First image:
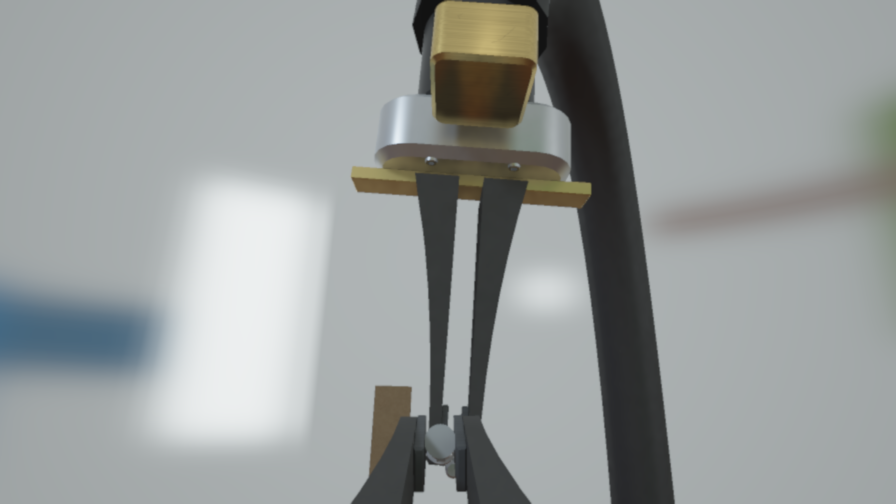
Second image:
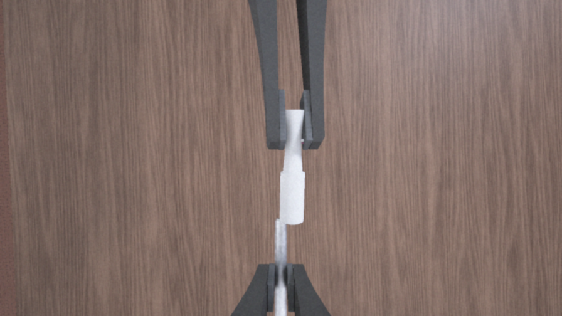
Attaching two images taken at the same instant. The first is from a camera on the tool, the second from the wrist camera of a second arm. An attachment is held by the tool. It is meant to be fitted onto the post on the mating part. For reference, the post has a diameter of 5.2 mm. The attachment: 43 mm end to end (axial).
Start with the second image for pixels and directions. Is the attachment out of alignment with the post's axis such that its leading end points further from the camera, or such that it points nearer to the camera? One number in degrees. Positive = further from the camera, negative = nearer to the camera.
5
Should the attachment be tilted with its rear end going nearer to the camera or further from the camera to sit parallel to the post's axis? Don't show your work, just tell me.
Further
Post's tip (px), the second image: (281, 218)
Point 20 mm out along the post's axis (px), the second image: (281, 170)
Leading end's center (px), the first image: (441, 448)
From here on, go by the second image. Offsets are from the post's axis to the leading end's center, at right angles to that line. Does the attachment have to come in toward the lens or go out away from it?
out
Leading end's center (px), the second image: (291, 220)
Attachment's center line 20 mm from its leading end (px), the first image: (441, 445)
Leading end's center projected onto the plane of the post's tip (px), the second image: (291, 222)
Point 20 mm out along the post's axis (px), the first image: (454, 477)
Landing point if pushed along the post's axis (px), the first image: (441, 448)
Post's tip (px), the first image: (453, 470)
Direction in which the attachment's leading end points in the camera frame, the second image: [-0.02, 0.99, 0.14]
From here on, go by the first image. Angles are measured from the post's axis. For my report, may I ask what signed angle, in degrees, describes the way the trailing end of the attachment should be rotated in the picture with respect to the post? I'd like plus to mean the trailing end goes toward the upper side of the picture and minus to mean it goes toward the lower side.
-5°
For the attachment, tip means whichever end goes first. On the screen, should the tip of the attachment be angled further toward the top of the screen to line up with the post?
Yes
